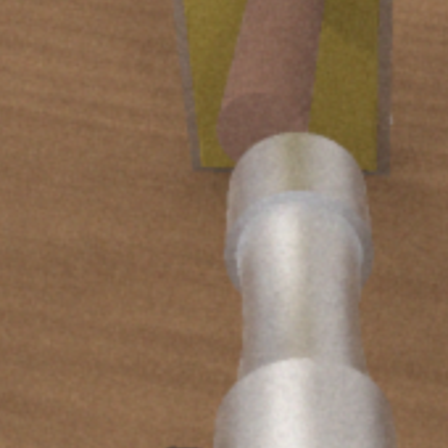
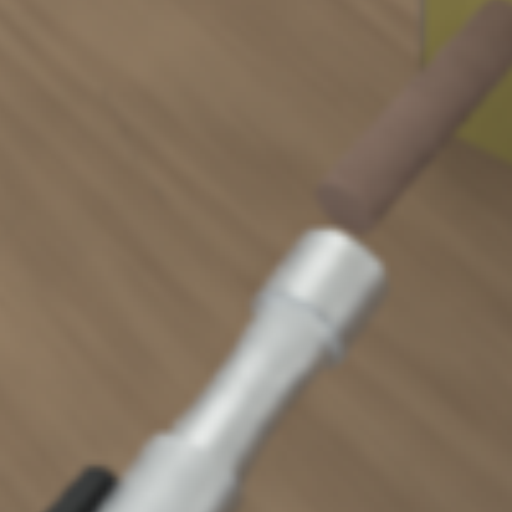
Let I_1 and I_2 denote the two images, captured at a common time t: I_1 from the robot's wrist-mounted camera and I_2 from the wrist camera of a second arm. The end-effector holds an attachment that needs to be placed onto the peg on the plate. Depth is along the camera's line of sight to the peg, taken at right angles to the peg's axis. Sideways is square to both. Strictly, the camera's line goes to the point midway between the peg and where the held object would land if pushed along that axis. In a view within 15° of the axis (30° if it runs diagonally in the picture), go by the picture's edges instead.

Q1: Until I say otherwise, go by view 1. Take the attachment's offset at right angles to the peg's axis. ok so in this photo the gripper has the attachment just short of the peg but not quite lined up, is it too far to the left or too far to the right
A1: too far to the right
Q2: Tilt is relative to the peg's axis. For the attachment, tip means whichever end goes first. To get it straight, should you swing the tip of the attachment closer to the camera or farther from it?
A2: closer
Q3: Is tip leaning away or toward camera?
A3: away
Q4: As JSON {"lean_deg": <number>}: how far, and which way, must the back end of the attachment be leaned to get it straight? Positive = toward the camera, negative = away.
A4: {"lean_deg": -6}
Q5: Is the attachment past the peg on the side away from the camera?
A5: Yes
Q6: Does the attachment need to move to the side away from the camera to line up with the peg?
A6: No
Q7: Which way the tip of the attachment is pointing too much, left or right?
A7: It points too much to the left.
